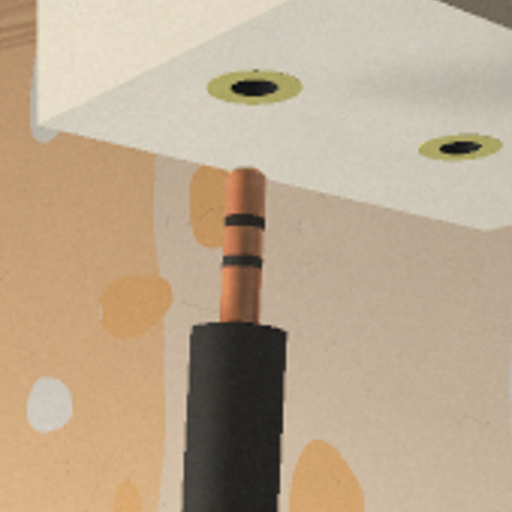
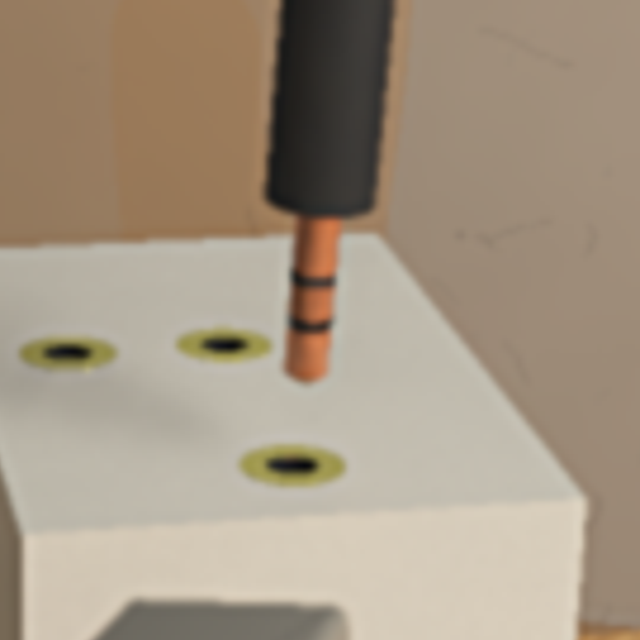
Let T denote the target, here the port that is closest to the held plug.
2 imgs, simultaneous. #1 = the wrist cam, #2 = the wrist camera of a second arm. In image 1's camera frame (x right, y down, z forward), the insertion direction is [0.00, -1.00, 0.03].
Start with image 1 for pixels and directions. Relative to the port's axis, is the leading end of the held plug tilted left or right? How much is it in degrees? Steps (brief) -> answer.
Leading end at (247, 171)
20 mm back along its center line: (235, 399)
If it were straight, that would be at (247, 399)
The difference has a component of 11.6 px left
At about 11.53 px/mm, that's 11.6 / 11.53 = 1.0 mm
Its rear end leans asin(1.0 / 20) = 3° that way, so its leading end points right
Answer: right, 3°
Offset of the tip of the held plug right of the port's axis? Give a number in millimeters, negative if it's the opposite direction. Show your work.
Leading end at (247, 171), port at (254, 87)
Gap along the axis ≈ 7.2 mm
Pushed straight in, it lands at (246, 89)
Its miss has a component of 7.6 px left
Scale that way ≈ 11.47 px/mm
Offset = 7.6 / 11.47 = 0.7 mm
Answer: -0.7
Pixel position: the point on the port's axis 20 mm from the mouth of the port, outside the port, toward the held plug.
(254, 316)
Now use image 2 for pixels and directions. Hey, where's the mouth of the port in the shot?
(292, 465)
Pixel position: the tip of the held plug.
(304, 377)
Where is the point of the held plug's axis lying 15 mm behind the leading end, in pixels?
(321, 187)
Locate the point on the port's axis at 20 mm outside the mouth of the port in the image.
(301, 213)
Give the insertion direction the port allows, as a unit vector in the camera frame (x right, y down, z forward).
[-0.08, 0.90, 0.43]
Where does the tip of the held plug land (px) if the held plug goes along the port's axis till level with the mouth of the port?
(301, 466)
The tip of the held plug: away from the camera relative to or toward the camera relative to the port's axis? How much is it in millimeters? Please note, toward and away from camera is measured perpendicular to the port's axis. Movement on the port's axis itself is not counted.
toward, 0.2 mm
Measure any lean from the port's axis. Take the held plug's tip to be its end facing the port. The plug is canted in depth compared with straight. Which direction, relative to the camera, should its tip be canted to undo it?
Toward the camera
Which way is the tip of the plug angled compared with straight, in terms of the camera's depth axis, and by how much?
Away from the camera, 2°
